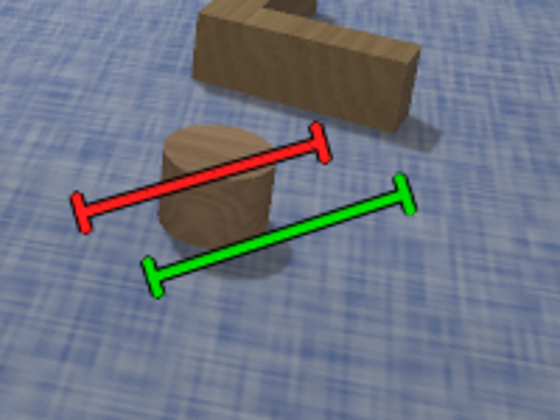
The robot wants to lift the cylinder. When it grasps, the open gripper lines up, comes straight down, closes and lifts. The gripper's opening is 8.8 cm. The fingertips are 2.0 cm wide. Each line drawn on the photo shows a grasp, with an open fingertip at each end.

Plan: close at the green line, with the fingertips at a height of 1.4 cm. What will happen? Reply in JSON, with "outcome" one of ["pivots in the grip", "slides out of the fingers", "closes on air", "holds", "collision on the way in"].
{"outcome": "closes on air"}
